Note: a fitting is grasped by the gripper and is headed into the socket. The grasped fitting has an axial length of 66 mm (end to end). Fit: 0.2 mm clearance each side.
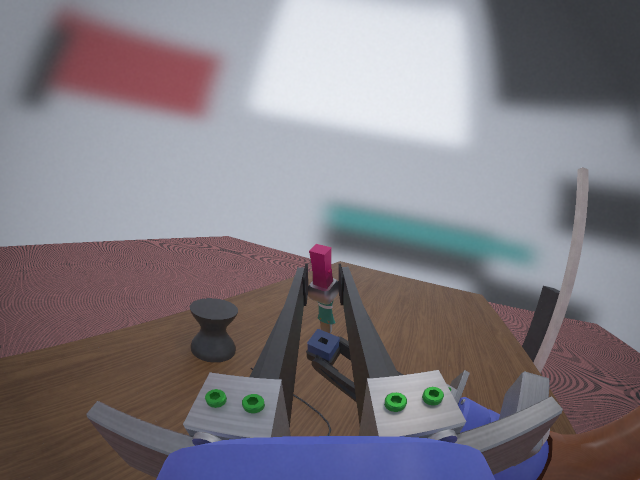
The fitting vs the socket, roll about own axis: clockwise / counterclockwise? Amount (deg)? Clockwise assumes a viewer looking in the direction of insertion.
Can't tell exactly from this view: somewhere between 13° clockwise and 18° counterclockwise. I'd look again from closer, or from another side.
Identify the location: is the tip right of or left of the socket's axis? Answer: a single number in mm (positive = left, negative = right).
-2.7
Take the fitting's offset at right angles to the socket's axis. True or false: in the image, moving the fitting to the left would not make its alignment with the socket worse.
True
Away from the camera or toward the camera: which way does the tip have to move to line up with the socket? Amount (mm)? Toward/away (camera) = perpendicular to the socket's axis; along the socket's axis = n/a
8.0 mm away
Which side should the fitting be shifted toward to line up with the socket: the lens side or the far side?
the far side
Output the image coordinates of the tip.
[327, 329]
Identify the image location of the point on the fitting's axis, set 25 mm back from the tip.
[324, 304]
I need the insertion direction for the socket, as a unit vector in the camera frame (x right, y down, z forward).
[0.02, 0.85, 0.53]
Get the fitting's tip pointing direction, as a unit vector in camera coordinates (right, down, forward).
[0.07, 0.86, 0.50]
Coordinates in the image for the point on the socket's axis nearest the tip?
[323, 320]
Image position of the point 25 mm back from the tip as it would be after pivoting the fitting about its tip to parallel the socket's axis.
[327, 305]
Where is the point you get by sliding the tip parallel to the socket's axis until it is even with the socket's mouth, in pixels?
[327, 348]
